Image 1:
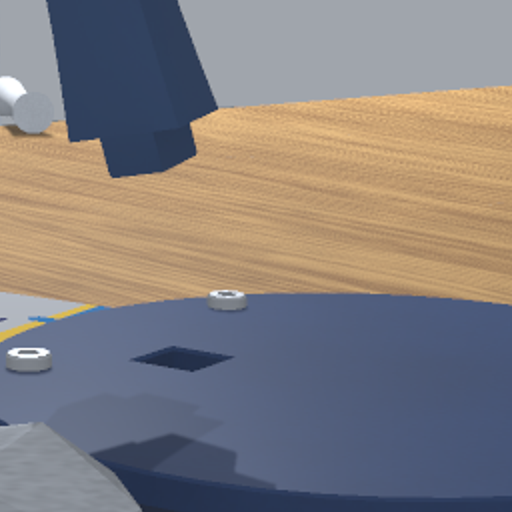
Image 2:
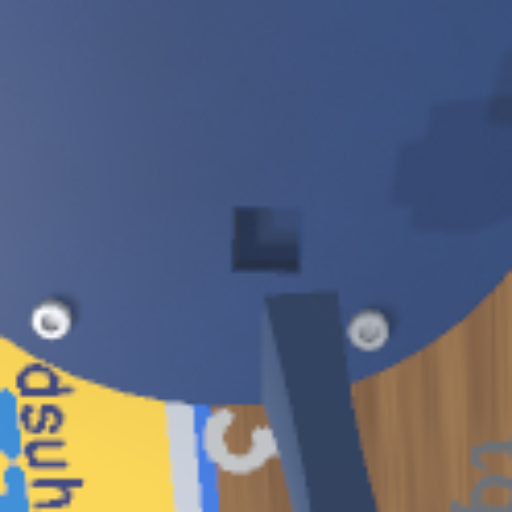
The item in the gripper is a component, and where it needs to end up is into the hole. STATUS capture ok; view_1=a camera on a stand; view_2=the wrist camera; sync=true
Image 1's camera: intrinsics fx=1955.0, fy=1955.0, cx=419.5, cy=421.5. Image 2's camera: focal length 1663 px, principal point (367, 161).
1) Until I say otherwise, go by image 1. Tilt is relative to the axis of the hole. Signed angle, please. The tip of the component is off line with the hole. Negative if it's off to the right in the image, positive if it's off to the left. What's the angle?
-15.1°

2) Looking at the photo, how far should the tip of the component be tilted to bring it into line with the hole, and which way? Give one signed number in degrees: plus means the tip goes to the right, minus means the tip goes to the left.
-15.1°

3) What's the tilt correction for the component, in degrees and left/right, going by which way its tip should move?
15.1° left

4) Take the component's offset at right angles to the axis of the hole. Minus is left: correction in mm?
4 mm

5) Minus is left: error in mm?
-4 mm

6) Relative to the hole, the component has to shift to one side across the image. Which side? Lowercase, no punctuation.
right

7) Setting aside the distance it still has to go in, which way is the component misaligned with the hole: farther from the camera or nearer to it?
Nearer

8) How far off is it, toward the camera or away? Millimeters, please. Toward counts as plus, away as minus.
+4 mm

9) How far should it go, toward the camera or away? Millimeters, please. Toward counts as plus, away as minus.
-4 mm
